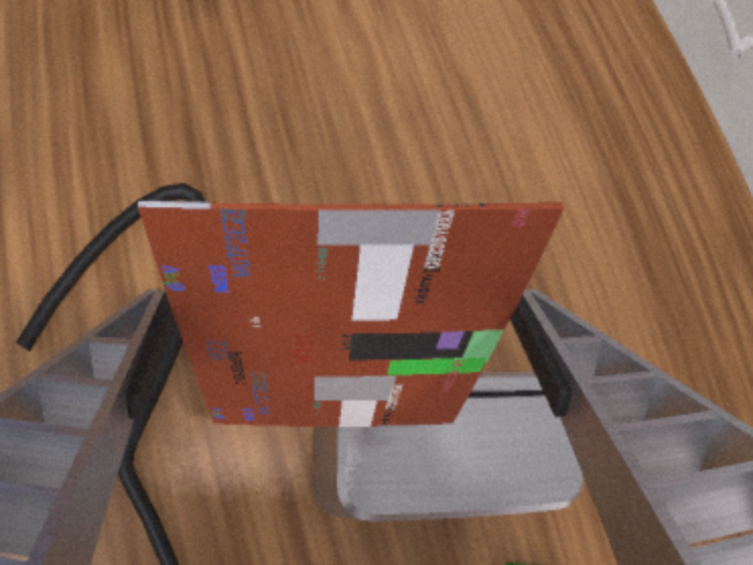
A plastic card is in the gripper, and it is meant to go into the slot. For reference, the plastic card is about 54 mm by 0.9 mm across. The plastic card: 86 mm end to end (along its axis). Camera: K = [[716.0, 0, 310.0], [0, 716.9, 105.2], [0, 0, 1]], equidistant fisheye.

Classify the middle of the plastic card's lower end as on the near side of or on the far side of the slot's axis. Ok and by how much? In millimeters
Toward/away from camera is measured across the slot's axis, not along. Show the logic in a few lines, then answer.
Tip at (333, 425), slot at (459, 394)
Gap along the axis ≈ 21.5 mm
Pushed straight in, it lands at (315, 432)
Its miss has a component of 147.9 px to the near side
Scale that way ≈ 3.68 px/mm
Offset = 147.9 / 3.68 = 40.2 mm
=> Near side, 40.2 mm
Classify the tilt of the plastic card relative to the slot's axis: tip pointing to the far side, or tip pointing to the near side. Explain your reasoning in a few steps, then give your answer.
Tip at (333, 425)
50 mm back along its center line: (343, 332)
If it were straight, that would be at (398, 395)
The difference has a component of 24.5 px to the near side
At about 5.91 px/mm, that's 24.5 / 5.91 = 4.1 mm
Its back end leans asin(4.1 / 50) = 5° that way, so its tip points to the far side
=> Far side
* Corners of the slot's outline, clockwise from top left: (363, 390), (546, 389), (546, 395), (363, 396)
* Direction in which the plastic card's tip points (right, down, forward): [0.00, 0.69, 0.73]
